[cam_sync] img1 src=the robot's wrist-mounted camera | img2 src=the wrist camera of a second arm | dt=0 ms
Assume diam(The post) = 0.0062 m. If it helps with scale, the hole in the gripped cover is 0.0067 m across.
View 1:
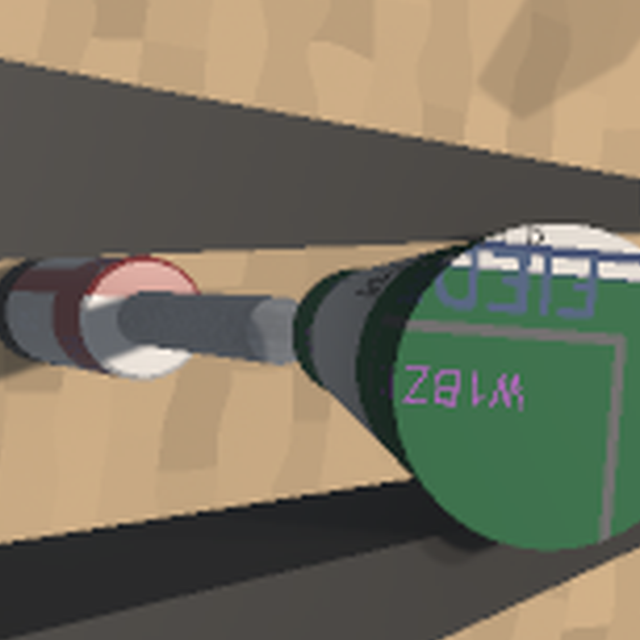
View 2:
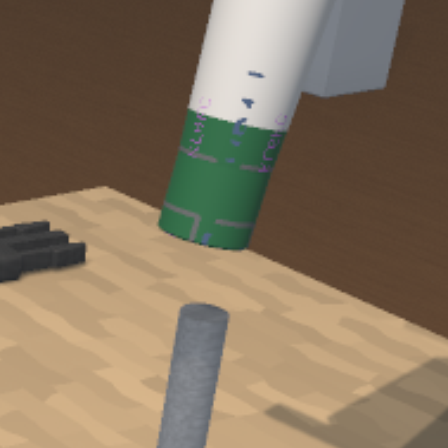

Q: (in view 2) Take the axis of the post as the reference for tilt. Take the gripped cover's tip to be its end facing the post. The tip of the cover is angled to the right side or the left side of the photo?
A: It is angled to the left side.

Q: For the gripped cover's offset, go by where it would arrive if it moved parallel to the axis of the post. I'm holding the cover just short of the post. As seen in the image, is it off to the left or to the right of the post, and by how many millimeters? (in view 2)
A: To the left, 1.8 mm

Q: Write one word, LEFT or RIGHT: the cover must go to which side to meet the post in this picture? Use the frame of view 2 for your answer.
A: RIGHT

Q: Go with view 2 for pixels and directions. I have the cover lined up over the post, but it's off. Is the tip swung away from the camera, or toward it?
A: Toward the camera.

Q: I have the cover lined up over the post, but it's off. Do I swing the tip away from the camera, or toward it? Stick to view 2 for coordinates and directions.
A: Away from the camera.

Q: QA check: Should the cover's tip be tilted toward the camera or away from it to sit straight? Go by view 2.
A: The tip should be tilted 10.0° away from the camera.

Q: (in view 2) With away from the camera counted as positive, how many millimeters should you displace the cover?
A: 2.6 mm
